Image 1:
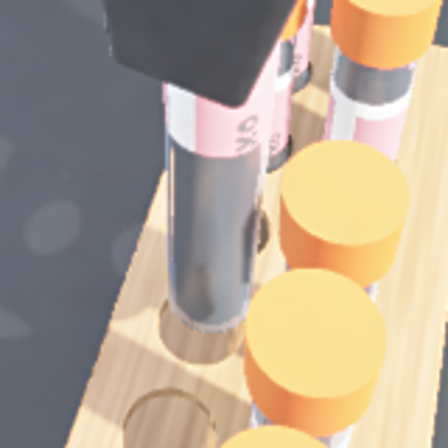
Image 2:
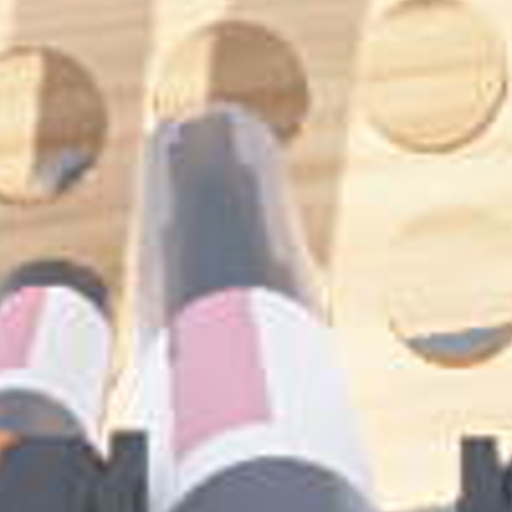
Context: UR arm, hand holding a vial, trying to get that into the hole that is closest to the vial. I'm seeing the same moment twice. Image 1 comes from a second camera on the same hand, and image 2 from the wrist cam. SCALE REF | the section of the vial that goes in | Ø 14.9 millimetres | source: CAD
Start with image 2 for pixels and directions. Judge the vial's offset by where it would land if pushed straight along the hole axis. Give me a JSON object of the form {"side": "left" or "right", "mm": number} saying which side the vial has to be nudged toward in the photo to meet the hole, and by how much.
{"side": "right", "mm": 2.3}

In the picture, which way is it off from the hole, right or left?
left

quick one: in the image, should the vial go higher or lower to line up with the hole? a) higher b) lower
a

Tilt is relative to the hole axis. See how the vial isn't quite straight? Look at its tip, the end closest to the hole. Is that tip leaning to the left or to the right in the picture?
Left

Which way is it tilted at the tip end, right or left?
left

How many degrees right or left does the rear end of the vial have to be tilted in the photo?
3.4° left.
